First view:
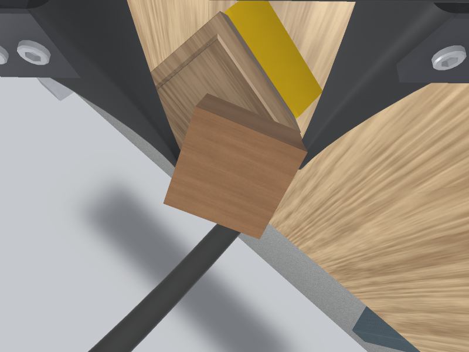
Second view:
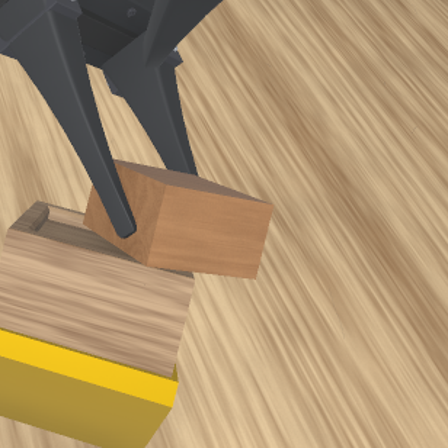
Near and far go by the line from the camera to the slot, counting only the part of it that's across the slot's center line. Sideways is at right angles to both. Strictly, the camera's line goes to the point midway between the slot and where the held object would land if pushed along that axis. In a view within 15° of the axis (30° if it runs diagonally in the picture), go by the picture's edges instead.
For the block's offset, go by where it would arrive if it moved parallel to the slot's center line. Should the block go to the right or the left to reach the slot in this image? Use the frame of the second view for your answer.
The left

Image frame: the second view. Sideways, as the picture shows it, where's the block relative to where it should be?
Too far right
